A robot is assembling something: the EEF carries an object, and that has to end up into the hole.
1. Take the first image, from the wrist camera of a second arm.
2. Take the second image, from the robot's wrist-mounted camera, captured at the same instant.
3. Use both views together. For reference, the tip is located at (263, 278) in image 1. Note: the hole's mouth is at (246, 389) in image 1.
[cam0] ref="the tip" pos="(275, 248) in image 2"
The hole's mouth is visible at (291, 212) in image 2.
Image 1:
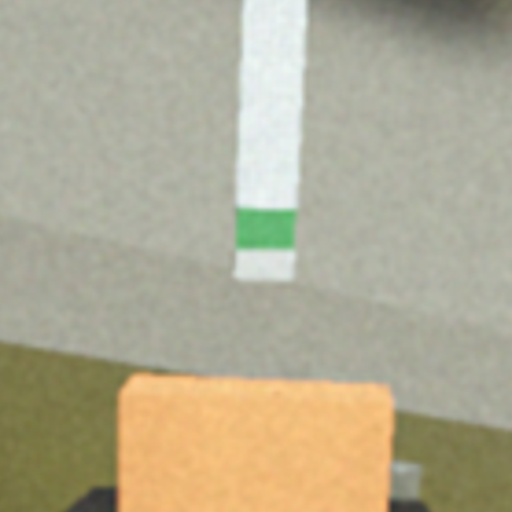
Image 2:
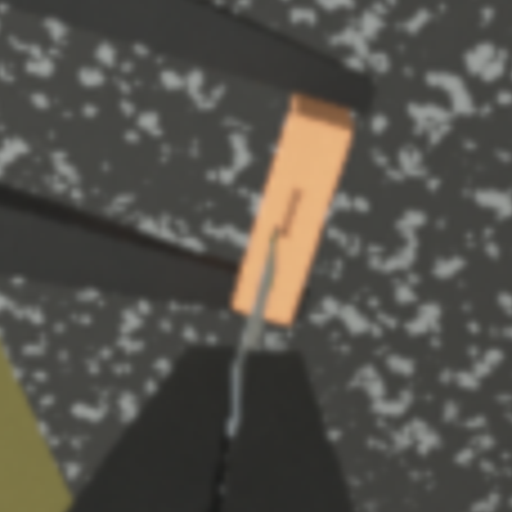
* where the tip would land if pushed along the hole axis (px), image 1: (259, 392)
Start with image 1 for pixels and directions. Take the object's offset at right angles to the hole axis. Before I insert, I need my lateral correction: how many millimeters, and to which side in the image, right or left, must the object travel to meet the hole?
2 mm, left
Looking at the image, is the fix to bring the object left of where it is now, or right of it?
The fix is to bring it left.
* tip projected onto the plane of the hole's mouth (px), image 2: (280, 220)
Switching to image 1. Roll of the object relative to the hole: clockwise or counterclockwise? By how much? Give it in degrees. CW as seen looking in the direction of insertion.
14 degrees counterclockwise
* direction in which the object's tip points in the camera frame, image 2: [0.05, -0.24, 0.97]
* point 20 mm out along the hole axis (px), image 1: (250, 252)
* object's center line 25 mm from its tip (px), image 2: (261, 301)
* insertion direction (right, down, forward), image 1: [-0.04, 0.98, 0.19]
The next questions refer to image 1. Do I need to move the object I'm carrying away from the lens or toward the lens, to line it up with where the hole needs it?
I need to move it away from the lens.
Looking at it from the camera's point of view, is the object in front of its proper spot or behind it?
front
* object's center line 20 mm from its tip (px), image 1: (269, 134)
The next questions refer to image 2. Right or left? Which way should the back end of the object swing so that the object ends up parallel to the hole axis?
right
